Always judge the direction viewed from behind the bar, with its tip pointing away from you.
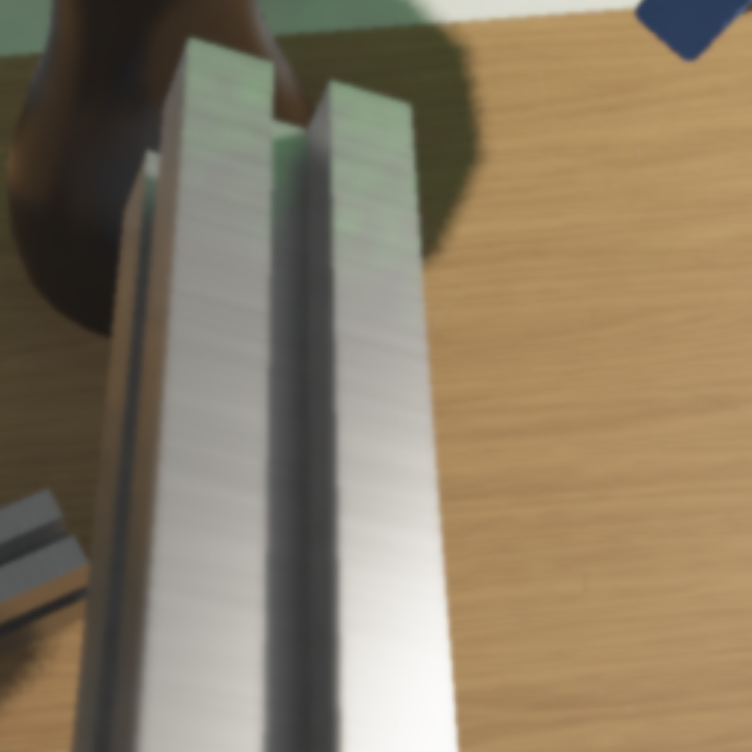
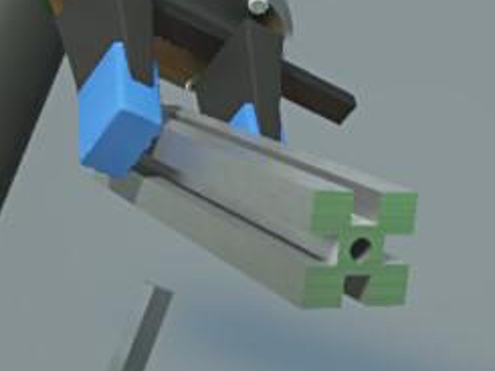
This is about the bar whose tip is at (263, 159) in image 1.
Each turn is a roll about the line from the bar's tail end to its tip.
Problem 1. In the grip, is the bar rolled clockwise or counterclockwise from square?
Clockwise
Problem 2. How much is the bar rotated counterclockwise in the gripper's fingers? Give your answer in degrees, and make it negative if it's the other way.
-20
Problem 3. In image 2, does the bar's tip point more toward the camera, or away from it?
Toward
